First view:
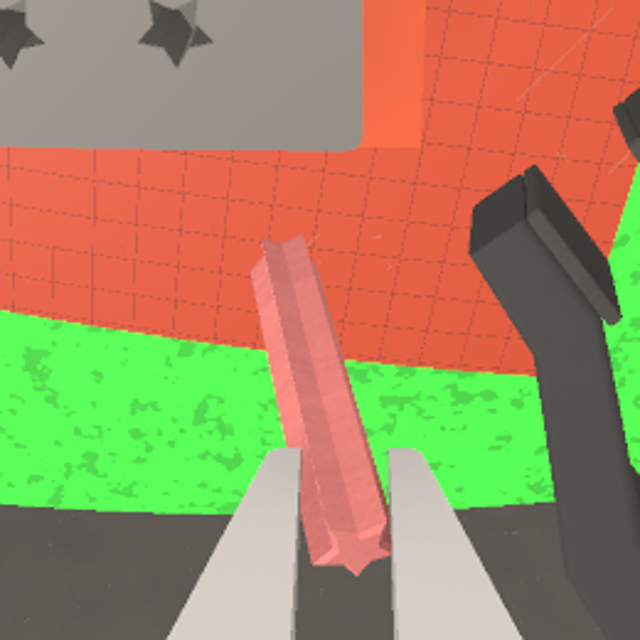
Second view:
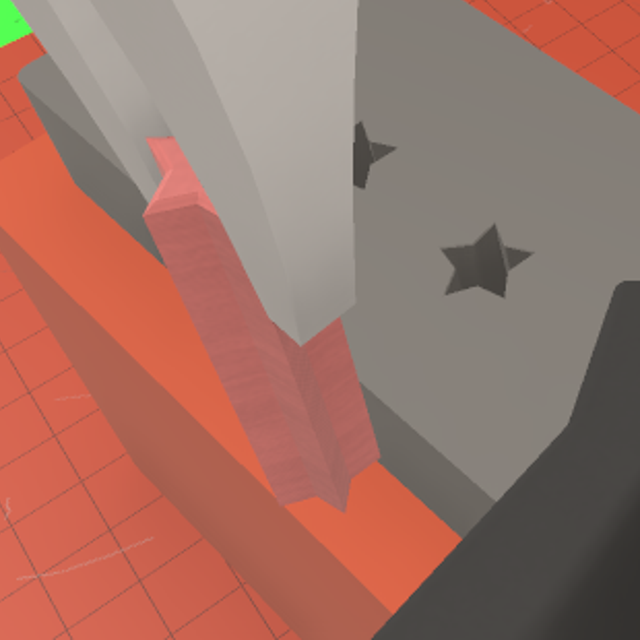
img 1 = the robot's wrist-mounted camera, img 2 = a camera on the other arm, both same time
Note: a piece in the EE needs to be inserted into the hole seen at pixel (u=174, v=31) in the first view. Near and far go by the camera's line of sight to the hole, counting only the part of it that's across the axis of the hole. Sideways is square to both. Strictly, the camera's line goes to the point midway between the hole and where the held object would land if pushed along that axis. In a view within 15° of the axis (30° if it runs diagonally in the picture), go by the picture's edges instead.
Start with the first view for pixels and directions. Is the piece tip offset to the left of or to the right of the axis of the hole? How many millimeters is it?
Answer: 27.5 mm right
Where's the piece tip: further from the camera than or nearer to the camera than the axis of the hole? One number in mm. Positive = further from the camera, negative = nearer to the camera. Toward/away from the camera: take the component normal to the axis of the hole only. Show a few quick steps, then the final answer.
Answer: The first view: leading end at [282, 256], hole at [174, 31]
The second view: leading end at [326, 469], hole at [483, 262]
Let g be the gap along the axis, d the offset away from the first view's camera, and s the offset to the right in the first view
s ≈ 27.5 mm
In the first view it looks 28.9 mm out along the axis: 0.39 g + 0.9 d - 0.19 s = 28.9
In the second view it looks -17.9 mm out along the axis: 0.63 g - 0.21 d - 0.75 s = -17.9
Solving: g = 14.8 mm, d = 31.5 mm
Answer: 31.5
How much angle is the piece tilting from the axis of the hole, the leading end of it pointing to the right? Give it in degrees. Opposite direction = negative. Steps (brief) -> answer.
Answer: Leading end at [282, 256]
50 mm back along its center line: [334, 463]
If it were straight, that would be at [262, 458]
The difference has a component of 71.7 px to the right
At about 7.26 px/mm, that's 71.7 / 7.26 = 9.9 mm
Its back end leans asin(9.9 / 50) = 11° that way, so its leading end points to the left
Answer: -11
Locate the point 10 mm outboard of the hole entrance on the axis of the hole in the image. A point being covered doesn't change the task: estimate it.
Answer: [165, 52]
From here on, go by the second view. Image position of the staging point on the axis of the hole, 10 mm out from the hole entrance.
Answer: [472, 218]
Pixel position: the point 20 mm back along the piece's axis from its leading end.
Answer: [299, 399]
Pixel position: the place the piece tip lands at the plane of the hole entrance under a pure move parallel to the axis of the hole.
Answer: [353, 530]
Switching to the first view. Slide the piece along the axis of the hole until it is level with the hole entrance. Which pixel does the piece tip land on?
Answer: [286, 213]
